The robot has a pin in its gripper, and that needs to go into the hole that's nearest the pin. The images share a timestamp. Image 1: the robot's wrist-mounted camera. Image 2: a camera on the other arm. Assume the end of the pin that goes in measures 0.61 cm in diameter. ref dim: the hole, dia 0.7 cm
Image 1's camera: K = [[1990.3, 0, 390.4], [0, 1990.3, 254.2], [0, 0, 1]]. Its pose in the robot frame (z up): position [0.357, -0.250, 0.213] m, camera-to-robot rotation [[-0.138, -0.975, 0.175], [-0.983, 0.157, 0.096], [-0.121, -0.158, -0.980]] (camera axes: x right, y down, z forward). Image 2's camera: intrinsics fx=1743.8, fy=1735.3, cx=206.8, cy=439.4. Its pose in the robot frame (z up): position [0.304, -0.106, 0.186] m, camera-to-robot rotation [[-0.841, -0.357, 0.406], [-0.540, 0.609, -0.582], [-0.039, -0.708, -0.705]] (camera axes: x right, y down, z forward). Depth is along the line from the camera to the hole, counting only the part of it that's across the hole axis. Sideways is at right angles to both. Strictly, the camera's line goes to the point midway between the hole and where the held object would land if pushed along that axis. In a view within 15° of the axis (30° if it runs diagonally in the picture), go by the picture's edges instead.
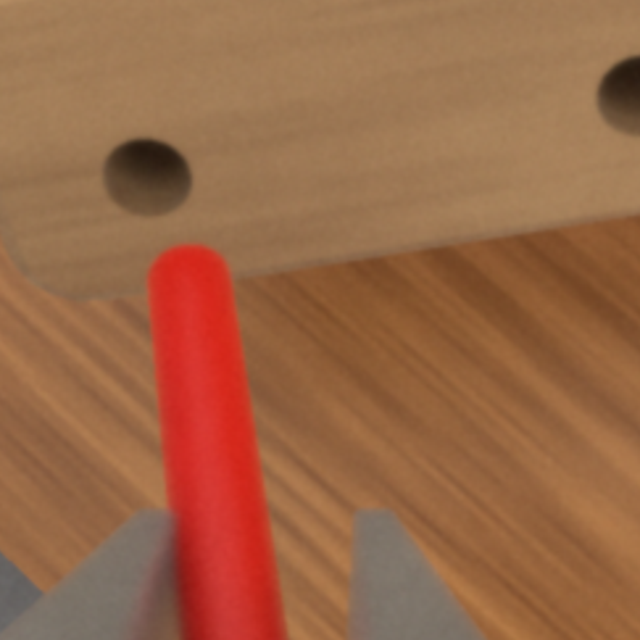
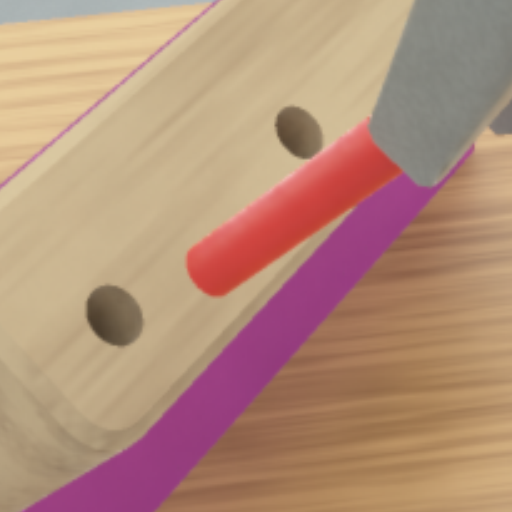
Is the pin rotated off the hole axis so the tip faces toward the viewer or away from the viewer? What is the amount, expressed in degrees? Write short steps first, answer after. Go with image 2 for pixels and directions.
Tip at [209, 270]
20 mm back along its center line: [338, 178]
If it were straight, that would be at [321, 191]
The difference has a component of 22.8 px away from the viewer
At about 7.56 px/mm, that's 22.8 / 7.56 = 3.0 mm
Its tail end leans asin(3.0 / 20) = 9° that way, so its tip points toward the viewer
So: Toward, 9 degrees
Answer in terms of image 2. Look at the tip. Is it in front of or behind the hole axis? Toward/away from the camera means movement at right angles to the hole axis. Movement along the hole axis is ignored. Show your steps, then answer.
Image 2: tip at [209, 270], hole at [114, 315]
Image 1: tip at [189, 280], hole at [147, 178]
Let g be the gap along the axis, d the offset away from image 2's camera, and s the offset downward in image 2
s ≈ 2.0 mm
In image 2 it looks 10.6 mm out along the axis: 0.6 g + 0.8 d - 0.01 s = 10.6
In image 1 it looks 4.5 mm across the axis (right is positive): 0.95 d + 0.3 s = 4.5
Solving: g = 12.2 mm, d = 4.1 mm
So: Behind
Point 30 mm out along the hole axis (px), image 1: [99, 403]
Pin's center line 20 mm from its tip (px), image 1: [209, 440]
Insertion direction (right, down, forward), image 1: [0.00, -0.52, 0.85]
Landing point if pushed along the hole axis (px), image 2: [150, 312]
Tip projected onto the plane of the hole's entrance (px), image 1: [202, 197]
